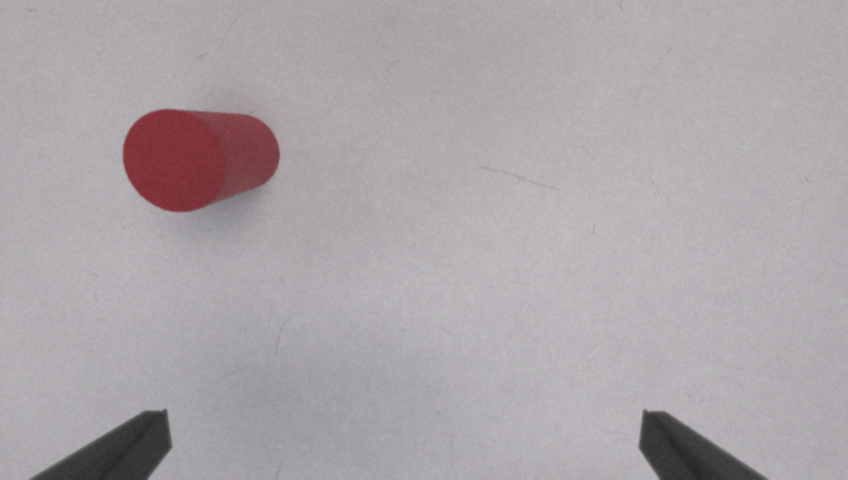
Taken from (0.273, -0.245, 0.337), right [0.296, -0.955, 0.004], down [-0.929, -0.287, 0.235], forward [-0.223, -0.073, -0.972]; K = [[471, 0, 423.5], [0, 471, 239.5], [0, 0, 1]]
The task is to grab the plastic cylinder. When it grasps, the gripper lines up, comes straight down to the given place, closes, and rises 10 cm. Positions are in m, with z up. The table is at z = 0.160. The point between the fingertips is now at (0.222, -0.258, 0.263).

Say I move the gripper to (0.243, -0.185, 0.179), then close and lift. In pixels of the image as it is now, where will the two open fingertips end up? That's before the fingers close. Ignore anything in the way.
(95, 159) and (348, 160)

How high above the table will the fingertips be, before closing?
0.019 m

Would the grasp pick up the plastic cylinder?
Yes

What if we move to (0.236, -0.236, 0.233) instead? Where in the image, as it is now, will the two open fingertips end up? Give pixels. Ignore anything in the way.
(155, 268) and (519, 269)

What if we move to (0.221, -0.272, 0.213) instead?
(312, 333) and (607, 333)

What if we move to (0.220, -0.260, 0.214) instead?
(267, 325) and (565, 326)

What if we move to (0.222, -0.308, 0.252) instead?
(436, 455) and (835, 455)

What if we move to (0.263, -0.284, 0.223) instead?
(389, 213) and (728, 214)
